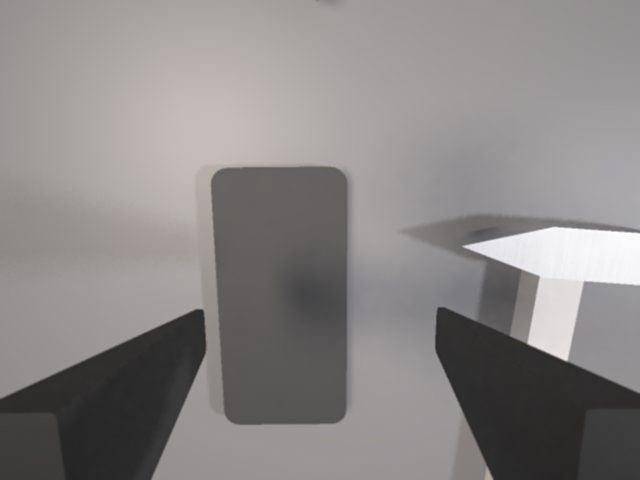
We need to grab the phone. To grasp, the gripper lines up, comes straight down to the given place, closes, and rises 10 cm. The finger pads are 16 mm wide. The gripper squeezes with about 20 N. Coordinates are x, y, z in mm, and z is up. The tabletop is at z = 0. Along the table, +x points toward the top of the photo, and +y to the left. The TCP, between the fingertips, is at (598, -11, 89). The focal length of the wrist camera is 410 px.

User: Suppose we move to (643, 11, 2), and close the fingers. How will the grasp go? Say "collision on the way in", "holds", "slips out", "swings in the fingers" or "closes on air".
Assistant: holds
